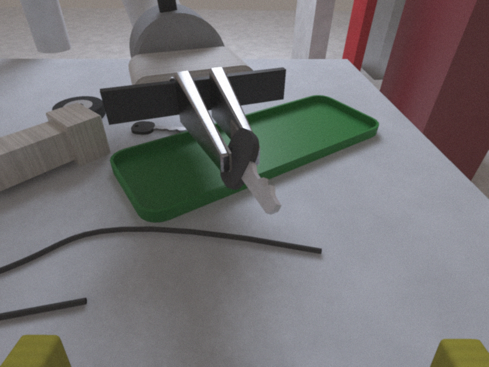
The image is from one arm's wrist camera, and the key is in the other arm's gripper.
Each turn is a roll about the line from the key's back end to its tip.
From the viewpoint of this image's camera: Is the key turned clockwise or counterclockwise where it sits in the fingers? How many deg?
clockwise, 30°
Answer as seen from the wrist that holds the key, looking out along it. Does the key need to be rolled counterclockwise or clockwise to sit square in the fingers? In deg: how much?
clockwise, 30°
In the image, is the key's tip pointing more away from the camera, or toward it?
toward
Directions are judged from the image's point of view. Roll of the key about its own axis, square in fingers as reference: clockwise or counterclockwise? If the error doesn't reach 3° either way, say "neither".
clockwise
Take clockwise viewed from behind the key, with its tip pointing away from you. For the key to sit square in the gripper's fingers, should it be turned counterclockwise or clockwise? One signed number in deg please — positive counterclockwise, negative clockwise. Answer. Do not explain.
-30
